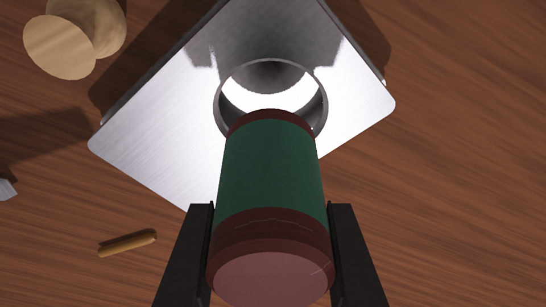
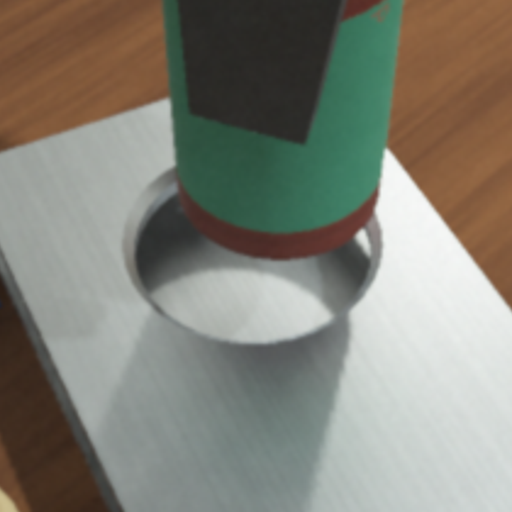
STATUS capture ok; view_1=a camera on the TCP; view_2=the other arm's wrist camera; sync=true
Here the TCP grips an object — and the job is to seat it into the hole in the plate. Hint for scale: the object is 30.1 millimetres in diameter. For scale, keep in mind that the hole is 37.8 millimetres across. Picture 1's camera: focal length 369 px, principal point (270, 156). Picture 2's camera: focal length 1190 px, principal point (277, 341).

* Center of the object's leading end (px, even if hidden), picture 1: (270, 142)
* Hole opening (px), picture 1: (270, 112)
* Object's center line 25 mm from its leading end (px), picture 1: (270, 196)
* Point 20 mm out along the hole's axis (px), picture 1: (270, 147)
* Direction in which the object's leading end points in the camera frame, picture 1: [0.00, -0.65, 0.76]
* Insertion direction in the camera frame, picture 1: [0.00, -0.65, 0.76]
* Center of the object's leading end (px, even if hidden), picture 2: (279, 191)
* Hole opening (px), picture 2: (253, 238)
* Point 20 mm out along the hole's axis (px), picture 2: (252, 146)
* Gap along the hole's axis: 11.9 mm
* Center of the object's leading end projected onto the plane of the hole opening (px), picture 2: (278, 244)
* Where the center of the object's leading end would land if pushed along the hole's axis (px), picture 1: (270, 121)
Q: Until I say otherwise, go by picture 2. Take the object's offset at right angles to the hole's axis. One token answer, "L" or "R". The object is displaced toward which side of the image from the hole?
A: R
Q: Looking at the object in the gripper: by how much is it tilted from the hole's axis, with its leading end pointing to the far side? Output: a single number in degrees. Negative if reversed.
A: 0
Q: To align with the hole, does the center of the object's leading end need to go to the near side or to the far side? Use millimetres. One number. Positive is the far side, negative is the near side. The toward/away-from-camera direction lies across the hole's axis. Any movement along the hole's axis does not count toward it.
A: 1.2
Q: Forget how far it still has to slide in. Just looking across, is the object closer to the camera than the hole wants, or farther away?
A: closer
